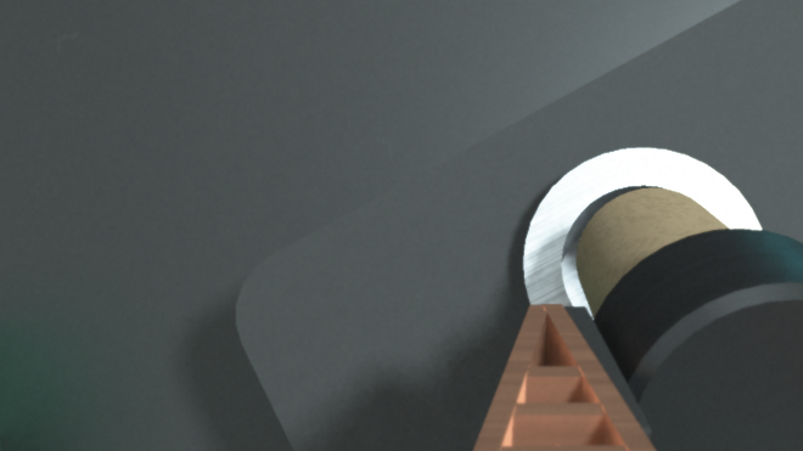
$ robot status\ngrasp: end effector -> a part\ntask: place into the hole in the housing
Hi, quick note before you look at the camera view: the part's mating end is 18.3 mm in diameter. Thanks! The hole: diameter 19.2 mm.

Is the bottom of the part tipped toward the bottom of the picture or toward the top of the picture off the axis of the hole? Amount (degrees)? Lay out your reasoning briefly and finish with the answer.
Bottom at (648, 256)
30 mm back along its center line: (741, 385)
If it were straight, that would be at (678, 224)
The difference has a component of 159.4 px toward the bottom of the picture
At about 11.73 px/mm, that's 159.4 / 11.73 = 13.6 mm
Its top leans asin(13.6 / 30) = 27° that way, so its bottom points toward the top of the picture
Final answer: 27 degrees up

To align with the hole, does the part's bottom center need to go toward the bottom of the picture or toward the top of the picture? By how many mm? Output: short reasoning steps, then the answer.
Bottom at (648, 256), hole at (644, 265)
Gap along the axis ≈ 10.7 mm
Pushed straight in, it lands at (641, 265)
Its miss has a component of 0.2 px toward the top of the picture
Scale that way ≈ 8.54 px/mm
Offset = 0.2 / 8.54 = 0.0 mm
Final answer: 0.0 mm

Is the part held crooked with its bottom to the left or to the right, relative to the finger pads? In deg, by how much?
0 degrees
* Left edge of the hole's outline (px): (561, 266)
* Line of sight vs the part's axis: 26 degrees
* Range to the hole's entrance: 15.2 cm
